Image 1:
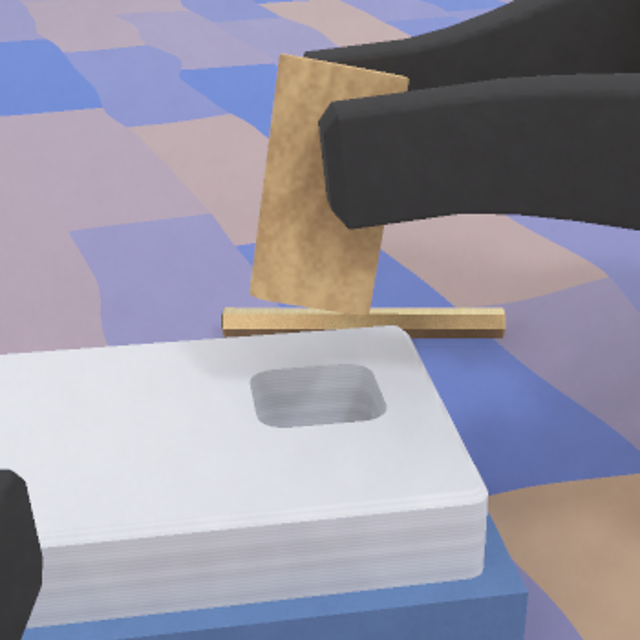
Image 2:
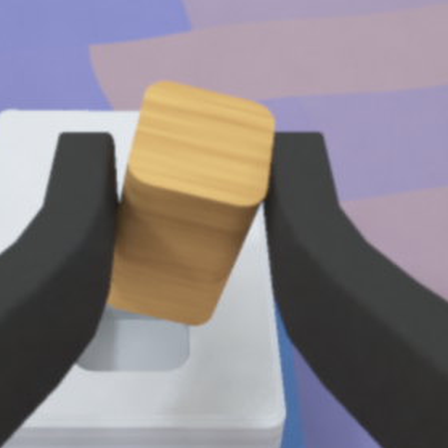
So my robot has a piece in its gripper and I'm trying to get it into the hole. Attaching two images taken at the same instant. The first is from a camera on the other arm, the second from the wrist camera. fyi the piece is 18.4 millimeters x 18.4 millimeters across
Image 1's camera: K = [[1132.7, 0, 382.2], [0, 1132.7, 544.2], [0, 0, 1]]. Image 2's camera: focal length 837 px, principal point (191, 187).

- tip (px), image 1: (309, 295)
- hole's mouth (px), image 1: (317, 394)
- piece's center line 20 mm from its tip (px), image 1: (329, 162)
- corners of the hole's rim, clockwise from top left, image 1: (247, 371), (368, 361), (392, 418), (259, 430)
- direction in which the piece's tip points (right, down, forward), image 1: [-0.17, 0.90, 0.39]
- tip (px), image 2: (164, 268)
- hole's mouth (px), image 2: (131, 323)
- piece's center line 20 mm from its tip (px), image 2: (185, 199)
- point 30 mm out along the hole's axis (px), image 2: (127, 198)
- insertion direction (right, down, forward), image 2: [-0.03, 0.75, 0.67]
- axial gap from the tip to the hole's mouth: 14.4 mm
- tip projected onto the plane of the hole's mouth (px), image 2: (163, 324)
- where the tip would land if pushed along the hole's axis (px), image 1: (312, 378)
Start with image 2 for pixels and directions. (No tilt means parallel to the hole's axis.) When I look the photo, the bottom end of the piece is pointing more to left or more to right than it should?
left
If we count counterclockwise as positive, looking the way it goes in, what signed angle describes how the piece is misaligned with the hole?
-8°
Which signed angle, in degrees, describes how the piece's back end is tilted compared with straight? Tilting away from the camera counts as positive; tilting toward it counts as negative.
-12°
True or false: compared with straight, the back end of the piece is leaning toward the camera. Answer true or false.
true
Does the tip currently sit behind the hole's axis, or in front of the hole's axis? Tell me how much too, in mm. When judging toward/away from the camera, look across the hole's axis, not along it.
in front, 0.3 mm
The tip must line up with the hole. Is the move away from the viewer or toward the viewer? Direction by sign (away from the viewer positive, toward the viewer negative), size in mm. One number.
0.3
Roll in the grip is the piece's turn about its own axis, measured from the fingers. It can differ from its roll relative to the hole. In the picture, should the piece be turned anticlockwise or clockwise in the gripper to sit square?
anticlockwise
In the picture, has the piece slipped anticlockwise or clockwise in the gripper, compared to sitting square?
clockwise
